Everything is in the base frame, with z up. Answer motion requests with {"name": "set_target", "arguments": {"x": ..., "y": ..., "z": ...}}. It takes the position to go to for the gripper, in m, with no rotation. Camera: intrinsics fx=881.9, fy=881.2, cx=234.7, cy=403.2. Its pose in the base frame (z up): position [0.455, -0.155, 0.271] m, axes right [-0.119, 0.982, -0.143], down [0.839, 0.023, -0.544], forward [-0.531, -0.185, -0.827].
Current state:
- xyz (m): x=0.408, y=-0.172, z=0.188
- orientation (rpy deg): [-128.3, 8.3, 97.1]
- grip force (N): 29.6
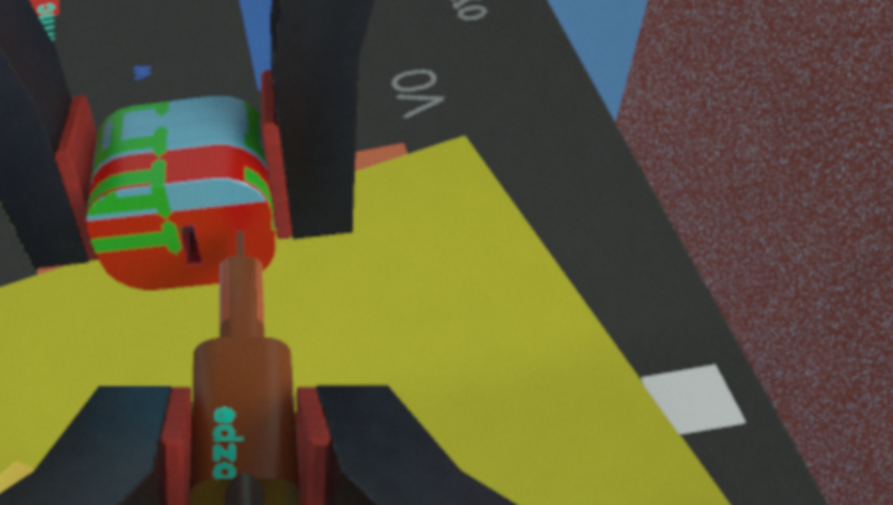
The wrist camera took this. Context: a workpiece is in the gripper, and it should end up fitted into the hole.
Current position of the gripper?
x=0.408, y=-0.172, z=0.188
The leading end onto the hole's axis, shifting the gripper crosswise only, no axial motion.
{"name": "set_target", "arguments": {"x": 0.409, "y": -0.178, "z": 0.188}}
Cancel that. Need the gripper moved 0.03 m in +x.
{"name": "set_target", "arguments": {"x": 0.438, "y": -0.172, "z": 0.188}}
